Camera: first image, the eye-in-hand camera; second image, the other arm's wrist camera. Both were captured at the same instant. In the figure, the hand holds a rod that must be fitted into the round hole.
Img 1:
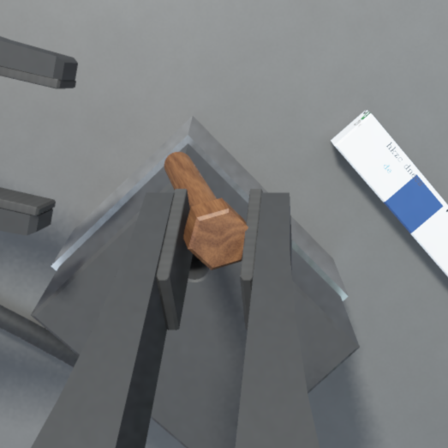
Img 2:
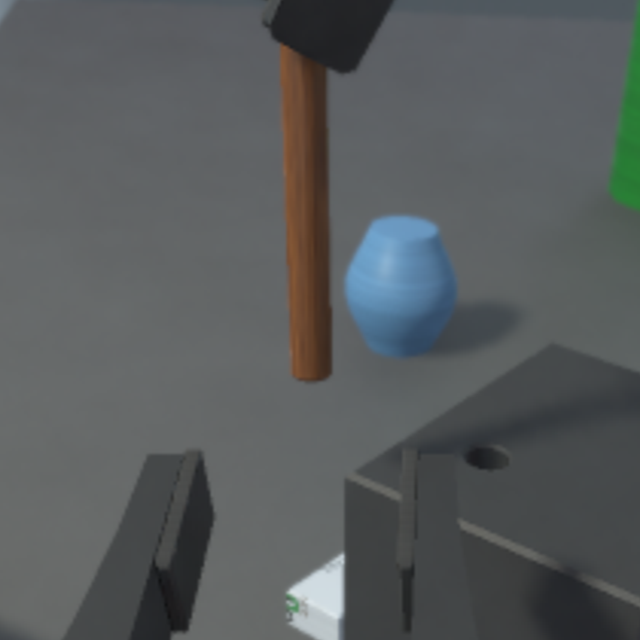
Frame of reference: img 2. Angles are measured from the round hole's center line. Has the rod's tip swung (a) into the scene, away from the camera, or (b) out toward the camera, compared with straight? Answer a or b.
b
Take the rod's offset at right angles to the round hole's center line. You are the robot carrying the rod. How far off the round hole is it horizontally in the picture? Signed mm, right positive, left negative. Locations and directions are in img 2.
-28.1 mm
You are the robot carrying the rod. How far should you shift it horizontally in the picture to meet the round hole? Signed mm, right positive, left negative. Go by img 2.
+28.1 mm
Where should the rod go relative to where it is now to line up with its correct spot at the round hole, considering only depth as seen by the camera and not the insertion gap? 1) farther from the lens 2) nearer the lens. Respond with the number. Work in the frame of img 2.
1
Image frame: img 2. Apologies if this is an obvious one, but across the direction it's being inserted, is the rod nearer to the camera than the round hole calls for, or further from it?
nearer
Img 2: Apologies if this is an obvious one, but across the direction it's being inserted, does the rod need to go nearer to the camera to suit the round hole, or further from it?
further
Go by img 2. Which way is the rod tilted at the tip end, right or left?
Right
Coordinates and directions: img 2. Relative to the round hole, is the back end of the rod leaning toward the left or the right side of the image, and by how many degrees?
Toward the left side, 2 degrees
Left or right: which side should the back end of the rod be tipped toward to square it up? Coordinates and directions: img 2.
Right
